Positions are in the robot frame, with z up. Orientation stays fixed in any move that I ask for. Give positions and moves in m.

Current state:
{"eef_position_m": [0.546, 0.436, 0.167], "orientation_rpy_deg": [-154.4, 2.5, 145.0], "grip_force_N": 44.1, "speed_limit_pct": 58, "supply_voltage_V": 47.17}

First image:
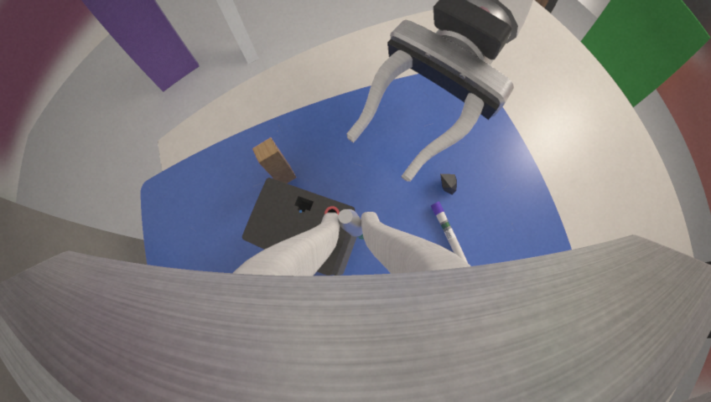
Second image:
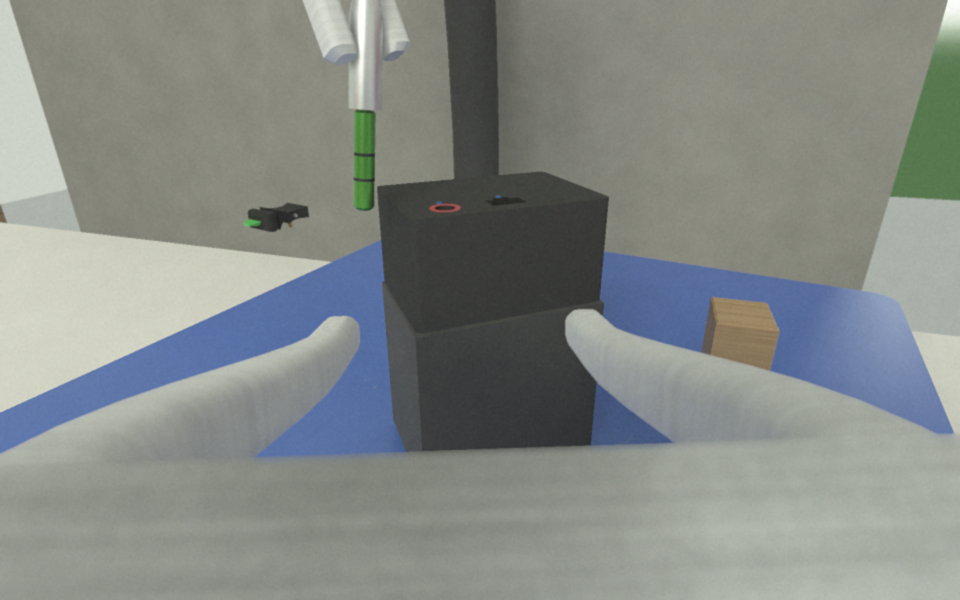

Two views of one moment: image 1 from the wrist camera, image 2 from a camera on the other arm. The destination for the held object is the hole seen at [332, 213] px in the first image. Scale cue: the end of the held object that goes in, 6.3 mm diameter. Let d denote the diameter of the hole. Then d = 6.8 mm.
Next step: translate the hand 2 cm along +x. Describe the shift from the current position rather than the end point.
[0.020, 0.000, 0.000]
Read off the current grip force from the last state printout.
44.1 N
